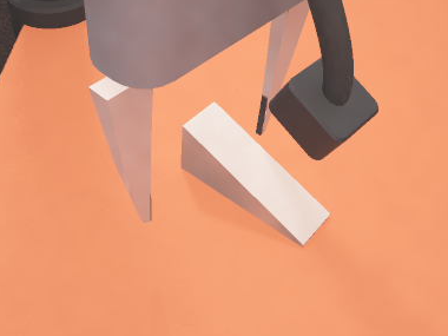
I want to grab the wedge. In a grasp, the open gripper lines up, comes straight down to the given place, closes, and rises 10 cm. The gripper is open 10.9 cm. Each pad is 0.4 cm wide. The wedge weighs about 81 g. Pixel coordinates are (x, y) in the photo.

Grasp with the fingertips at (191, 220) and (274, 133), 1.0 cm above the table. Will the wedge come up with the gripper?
Yes.
